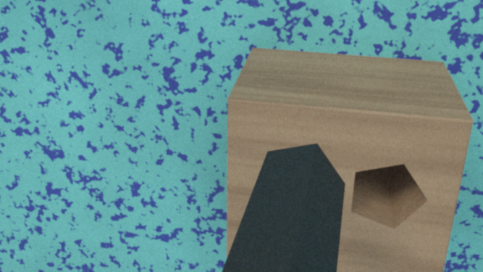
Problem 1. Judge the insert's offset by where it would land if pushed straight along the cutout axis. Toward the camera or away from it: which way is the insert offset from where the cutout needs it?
Toward
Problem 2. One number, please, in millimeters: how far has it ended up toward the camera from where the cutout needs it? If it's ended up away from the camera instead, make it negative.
+27 mm
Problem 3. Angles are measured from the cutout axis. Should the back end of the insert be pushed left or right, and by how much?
Right, 3°
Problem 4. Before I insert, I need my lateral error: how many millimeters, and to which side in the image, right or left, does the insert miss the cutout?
26 mm, left
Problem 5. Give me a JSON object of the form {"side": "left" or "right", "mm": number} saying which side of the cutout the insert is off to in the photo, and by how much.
{"side": "left", "mm": 26}
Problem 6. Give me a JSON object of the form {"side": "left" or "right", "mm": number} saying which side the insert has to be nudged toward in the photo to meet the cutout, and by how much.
{"side": "right", "mm": 26}
